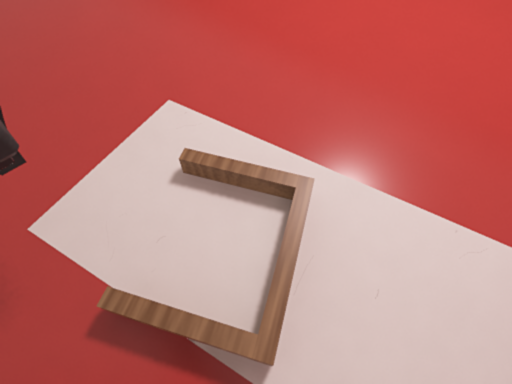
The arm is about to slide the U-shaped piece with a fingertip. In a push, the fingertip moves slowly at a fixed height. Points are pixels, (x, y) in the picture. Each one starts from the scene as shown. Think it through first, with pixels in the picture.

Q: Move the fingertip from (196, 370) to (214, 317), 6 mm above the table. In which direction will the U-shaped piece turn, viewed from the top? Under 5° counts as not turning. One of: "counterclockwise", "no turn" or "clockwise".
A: Center of mass: (242, 245)
Looking along the push, its line passes 3 mm left of the center of mass.
That leaves almost no lever to turn it.
Answer: no turn

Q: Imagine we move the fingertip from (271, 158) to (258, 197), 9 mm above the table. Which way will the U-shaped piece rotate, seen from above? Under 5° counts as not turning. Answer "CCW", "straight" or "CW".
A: Center of mass: (242, 245)
The line of the push goes through the center of mass.
That leaves almost no lever to turn it.
Answer: straight

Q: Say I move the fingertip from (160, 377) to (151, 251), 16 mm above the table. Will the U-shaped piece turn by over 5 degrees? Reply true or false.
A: Center of mass: (242, 245)
Looking along the push, its line passes 77 mm left of the center of mass.
Pushing on the left turns it clockwise.
Answer: true

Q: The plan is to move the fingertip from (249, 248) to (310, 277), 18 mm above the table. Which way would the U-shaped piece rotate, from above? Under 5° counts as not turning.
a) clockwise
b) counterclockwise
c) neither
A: Center of mass: (242, 245)
Looking along the push, its line passes 1 mm right of the center of mass.
That leaves almost no lever to turn it.
Answer: c
